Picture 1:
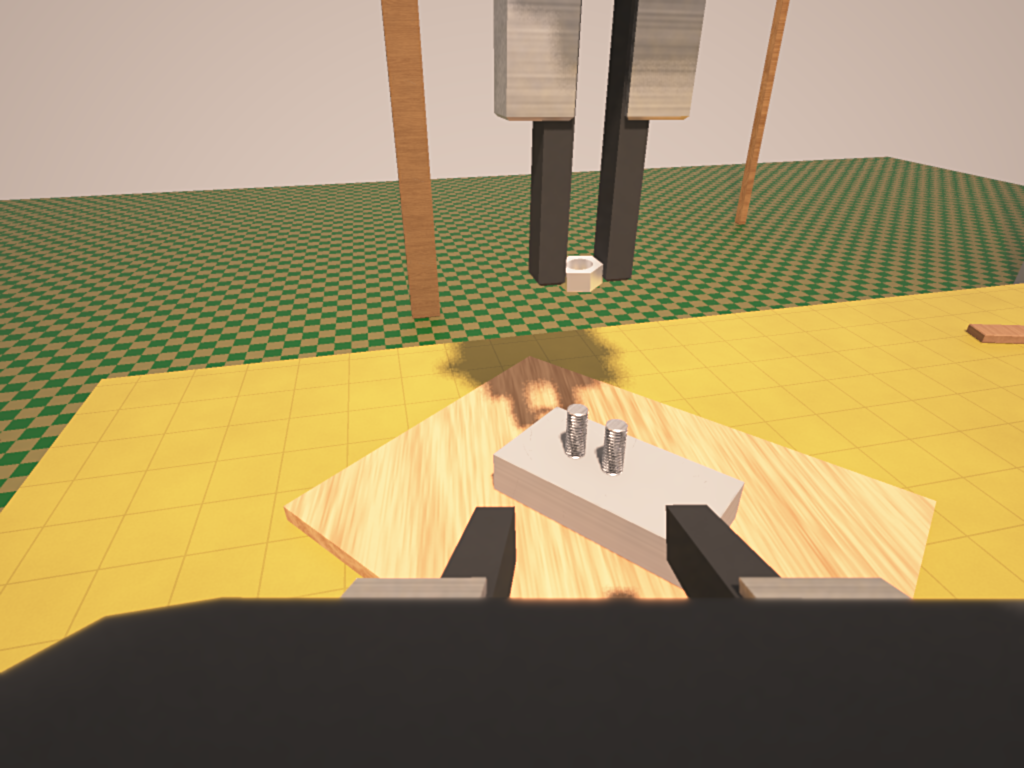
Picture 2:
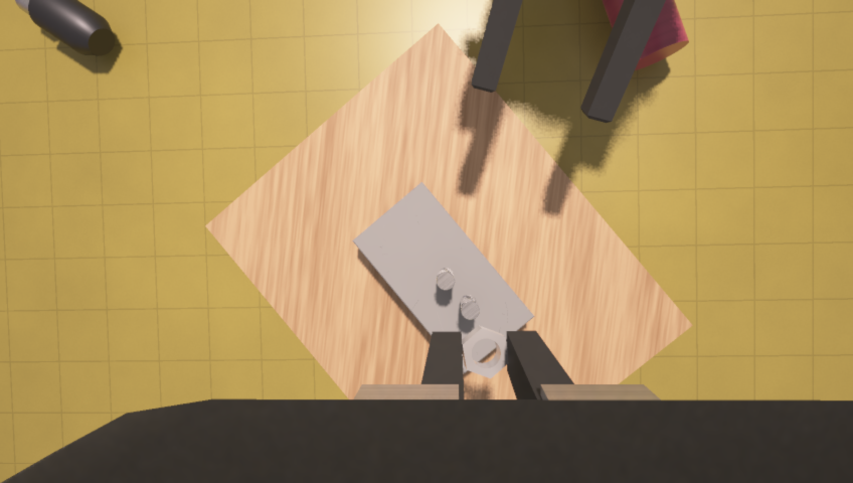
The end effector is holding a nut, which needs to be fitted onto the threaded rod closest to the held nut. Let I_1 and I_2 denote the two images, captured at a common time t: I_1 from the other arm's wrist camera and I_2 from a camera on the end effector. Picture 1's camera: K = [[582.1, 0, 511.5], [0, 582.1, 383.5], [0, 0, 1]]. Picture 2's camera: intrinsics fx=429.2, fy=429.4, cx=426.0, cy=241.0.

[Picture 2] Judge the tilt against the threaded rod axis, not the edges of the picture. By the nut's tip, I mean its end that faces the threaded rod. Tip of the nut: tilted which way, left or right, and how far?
4° to the left

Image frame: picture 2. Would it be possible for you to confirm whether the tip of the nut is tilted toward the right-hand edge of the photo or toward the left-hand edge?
It is tilted toward the left-hand edge.
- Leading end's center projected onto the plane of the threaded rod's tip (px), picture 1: [572, 405]
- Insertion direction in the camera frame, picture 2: [0.05, -0.03, 1.00]
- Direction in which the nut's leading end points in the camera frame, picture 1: [0.06, 0.81, 0.59]
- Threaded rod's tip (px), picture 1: [577, 409]

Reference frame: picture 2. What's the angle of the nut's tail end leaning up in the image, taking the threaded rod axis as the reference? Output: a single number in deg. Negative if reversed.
5
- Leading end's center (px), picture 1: [579, 283]
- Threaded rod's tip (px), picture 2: [470, 310]

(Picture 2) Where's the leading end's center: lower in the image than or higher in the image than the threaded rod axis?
Lower

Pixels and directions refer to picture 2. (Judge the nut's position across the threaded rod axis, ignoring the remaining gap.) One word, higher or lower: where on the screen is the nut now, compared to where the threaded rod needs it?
lower
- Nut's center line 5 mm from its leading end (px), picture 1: [579, 269]
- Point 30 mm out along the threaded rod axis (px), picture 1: [582, 334]
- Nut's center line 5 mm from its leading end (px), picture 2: [485, 352]

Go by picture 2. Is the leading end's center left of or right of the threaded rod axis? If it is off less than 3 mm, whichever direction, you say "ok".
ok
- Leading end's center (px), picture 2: [482, 348]
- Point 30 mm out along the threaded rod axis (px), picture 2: [474, 327]
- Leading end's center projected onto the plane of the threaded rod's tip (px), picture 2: [473, 317]

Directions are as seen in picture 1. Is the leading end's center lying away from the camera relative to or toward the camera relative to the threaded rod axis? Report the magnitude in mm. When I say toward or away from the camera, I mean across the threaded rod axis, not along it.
Away, 2.3 mm

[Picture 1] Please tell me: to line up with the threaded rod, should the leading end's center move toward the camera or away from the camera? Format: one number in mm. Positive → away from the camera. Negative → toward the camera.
-2.3
